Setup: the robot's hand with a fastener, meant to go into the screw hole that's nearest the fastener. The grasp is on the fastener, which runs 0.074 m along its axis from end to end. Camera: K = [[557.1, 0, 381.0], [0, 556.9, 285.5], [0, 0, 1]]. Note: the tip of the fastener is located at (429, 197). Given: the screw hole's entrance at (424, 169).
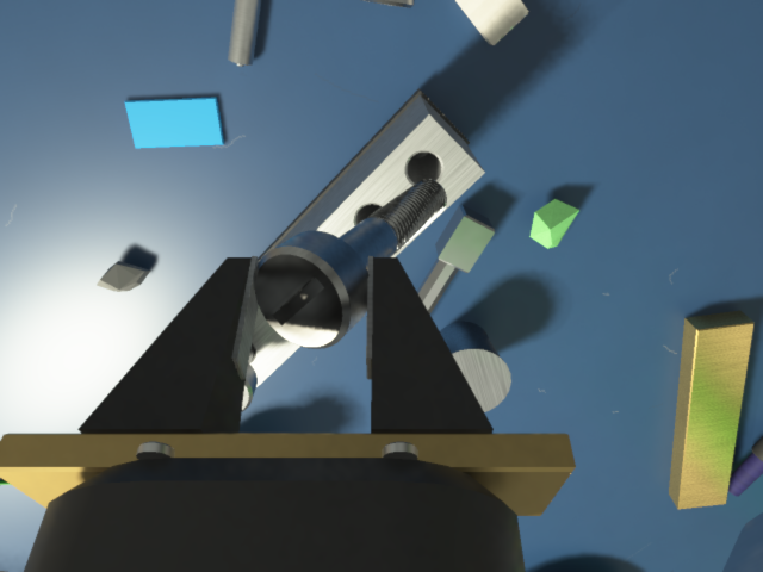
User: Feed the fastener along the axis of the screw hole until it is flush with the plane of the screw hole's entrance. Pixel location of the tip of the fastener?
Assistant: (421, 167)
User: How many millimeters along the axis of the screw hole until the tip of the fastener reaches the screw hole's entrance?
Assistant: Hard to tell from nearly end-on: roughly 19 to 41 mm. A look from the side would settle it.
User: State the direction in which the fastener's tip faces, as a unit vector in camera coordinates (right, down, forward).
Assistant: [0.42, -0.41, 0.81]
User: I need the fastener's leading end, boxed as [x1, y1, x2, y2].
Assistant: [412, 178, 447, 215]
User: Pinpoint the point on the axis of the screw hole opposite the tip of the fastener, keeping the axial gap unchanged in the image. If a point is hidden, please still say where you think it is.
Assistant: (432, 199)
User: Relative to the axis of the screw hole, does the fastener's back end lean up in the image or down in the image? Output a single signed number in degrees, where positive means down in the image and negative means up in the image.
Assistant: 0.6
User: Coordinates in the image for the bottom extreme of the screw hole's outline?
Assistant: (423, 186)
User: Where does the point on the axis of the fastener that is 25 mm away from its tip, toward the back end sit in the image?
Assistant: (396, 223)
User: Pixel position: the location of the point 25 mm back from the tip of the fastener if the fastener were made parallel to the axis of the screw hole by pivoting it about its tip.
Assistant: (436, 225)
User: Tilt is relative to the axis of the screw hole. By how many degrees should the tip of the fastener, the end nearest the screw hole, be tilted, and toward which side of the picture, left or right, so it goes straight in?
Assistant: 25.0° to the left
